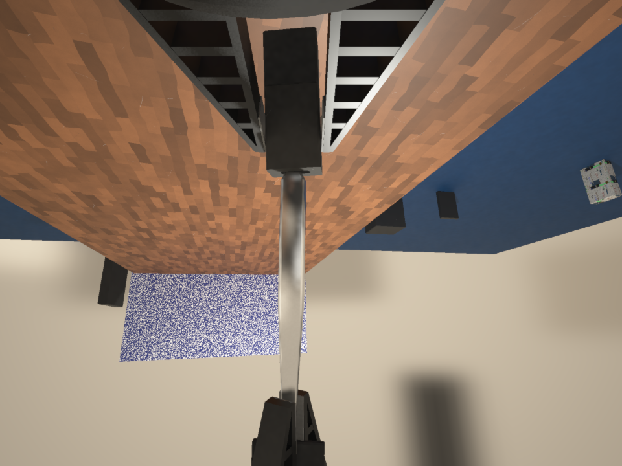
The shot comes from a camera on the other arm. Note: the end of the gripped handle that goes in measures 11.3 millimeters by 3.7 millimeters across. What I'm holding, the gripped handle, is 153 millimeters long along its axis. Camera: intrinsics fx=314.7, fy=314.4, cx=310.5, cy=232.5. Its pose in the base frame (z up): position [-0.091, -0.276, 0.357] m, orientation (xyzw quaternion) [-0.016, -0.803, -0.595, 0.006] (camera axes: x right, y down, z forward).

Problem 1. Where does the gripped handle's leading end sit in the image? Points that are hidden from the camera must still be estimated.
(293, 172)
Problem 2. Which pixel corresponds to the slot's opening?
(295, 172)
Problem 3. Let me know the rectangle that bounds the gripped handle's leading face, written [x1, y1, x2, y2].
[285, 171, 301, 172]
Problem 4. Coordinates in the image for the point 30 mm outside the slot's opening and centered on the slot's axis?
(297, 239)
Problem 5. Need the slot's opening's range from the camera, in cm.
14.3 cm
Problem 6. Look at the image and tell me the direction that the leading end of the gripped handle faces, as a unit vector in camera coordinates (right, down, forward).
[0.01, -1.00, 0.06]
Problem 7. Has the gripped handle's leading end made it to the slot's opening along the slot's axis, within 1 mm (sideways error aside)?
Yes
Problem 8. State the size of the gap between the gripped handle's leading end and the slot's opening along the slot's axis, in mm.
0.3
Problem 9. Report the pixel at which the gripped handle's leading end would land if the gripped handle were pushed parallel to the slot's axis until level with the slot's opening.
(293, 171)
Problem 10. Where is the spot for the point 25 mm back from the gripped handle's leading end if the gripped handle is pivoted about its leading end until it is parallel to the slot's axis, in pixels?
(295, 229)
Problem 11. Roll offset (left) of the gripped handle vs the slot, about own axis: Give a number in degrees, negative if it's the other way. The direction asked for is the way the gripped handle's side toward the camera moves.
-2
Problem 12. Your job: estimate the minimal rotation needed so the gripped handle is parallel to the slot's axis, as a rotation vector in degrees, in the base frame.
[-1, -3, 1]
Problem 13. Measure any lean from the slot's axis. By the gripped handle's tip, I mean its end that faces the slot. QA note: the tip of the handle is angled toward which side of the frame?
Right
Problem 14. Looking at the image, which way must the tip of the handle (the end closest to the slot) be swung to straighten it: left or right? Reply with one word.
left
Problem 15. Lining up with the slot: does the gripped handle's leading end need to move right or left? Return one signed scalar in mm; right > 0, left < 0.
+1.0
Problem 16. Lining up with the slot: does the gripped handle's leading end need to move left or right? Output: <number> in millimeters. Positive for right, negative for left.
+1.0
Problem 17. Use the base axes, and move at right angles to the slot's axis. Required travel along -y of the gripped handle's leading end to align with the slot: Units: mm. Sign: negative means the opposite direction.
-2.2
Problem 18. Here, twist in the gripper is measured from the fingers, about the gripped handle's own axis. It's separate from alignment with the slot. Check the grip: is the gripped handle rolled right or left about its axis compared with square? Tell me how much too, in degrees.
25° right
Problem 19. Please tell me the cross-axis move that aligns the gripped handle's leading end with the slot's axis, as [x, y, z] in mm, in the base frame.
[-0.8, 2.2, -0.6]
